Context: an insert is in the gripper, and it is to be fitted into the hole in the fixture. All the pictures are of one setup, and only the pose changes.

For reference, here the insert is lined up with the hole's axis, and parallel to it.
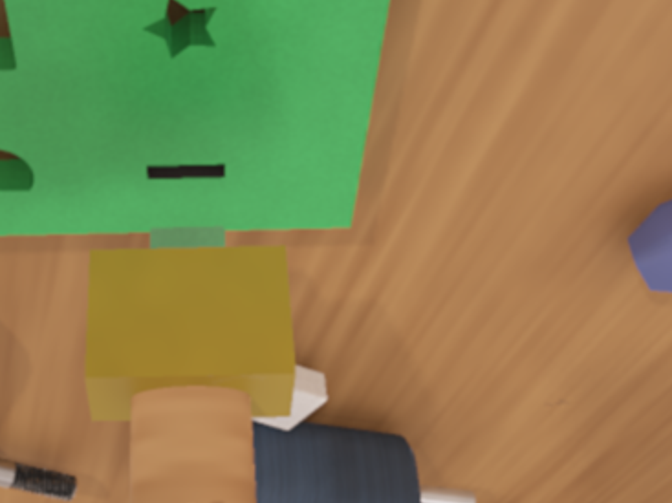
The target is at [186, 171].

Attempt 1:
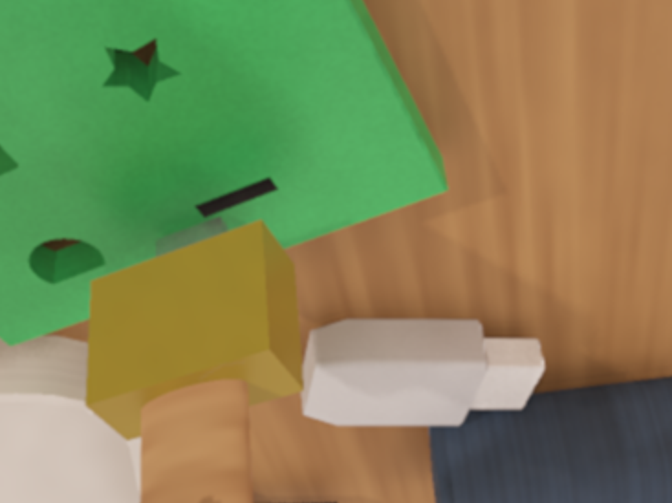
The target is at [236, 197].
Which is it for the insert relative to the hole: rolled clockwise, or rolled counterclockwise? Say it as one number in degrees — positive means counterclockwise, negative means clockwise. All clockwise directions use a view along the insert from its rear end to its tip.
-1
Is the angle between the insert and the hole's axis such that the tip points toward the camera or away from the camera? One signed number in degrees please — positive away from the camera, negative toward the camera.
0
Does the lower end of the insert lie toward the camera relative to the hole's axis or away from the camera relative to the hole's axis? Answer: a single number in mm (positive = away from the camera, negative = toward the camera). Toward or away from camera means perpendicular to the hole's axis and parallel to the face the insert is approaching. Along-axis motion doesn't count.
+5

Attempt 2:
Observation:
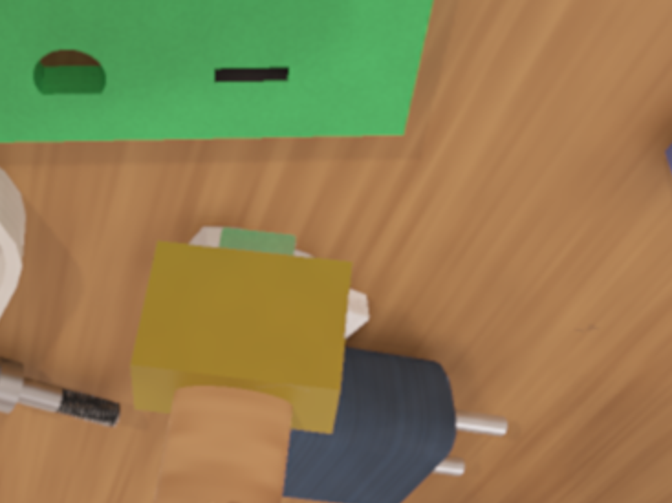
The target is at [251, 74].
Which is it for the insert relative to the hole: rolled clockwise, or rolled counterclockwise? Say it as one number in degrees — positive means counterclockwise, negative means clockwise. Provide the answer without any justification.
0
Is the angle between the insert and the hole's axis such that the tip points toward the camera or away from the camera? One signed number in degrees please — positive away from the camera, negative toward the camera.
+1
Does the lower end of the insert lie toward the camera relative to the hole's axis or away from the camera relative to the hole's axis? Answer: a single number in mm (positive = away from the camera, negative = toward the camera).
+2

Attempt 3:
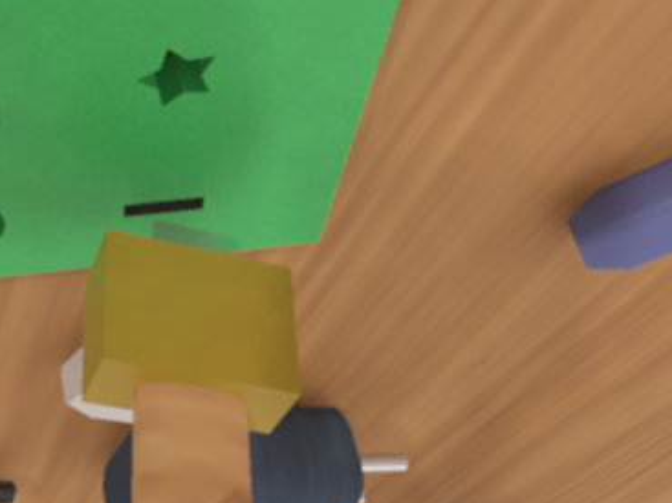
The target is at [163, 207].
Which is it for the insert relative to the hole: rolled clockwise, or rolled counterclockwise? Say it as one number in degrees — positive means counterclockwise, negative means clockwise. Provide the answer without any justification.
-15
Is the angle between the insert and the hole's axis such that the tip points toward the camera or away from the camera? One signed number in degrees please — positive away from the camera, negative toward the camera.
+7
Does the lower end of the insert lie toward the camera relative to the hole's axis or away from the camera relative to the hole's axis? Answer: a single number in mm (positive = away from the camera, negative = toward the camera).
+1

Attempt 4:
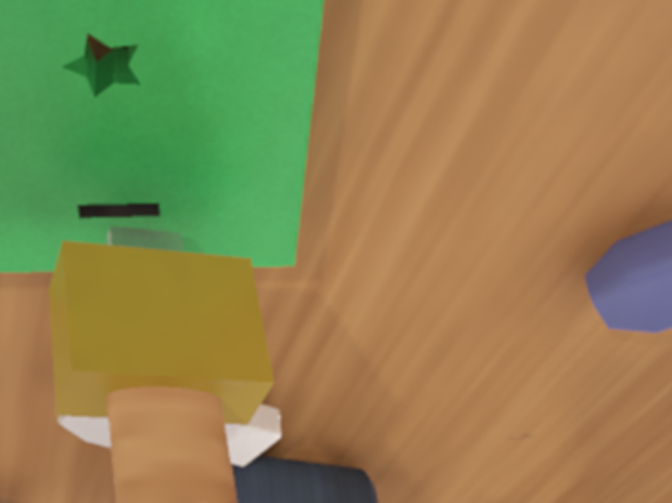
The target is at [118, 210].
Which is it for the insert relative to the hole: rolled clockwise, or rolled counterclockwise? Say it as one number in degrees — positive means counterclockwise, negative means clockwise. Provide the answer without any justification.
-17
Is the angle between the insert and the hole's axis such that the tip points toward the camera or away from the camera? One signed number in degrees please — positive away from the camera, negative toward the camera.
0
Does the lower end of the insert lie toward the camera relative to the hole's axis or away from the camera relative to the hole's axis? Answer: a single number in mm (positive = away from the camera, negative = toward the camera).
+2

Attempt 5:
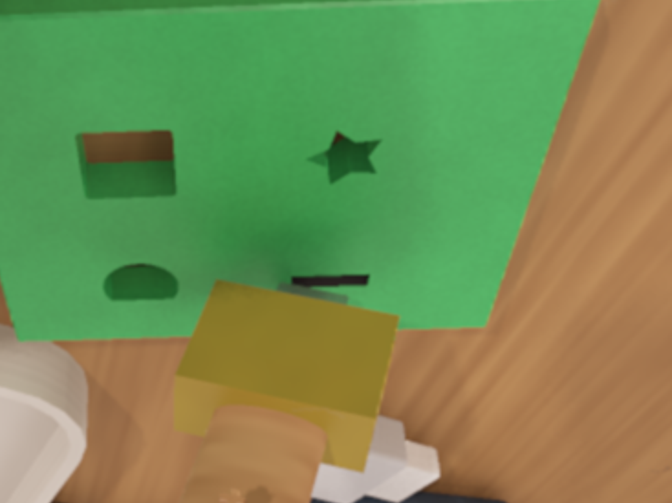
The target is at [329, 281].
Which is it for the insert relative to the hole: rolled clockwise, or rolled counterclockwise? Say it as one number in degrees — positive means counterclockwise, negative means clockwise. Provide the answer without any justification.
-1
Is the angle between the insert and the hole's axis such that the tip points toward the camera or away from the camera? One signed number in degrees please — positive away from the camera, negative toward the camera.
+16
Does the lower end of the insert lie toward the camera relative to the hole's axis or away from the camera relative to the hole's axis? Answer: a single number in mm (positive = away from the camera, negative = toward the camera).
0

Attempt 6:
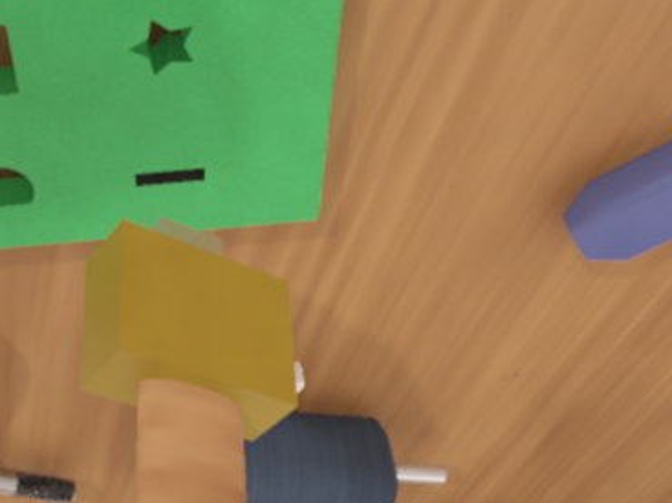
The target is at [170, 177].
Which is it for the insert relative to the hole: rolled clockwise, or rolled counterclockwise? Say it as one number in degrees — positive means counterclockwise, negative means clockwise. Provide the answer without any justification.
-32
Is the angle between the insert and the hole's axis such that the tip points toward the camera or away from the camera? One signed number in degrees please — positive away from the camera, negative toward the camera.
-2
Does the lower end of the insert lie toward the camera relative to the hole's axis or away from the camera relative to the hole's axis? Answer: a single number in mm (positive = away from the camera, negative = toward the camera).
-13

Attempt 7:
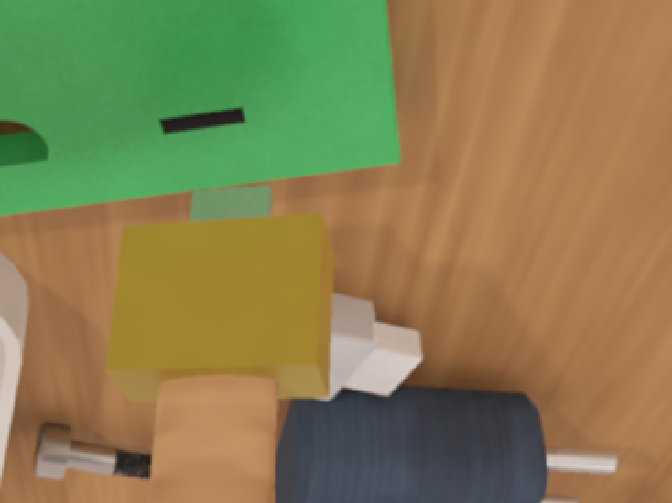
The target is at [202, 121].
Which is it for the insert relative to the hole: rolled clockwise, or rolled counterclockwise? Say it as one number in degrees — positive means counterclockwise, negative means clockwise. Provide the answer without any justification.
+2
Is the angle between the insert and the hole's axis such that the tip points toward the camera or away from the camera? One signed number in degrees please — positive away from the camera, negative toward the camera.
-10
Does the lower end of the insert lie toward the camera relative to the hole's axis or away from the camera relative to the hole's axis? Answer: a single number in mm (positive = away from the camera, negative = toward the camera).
+3
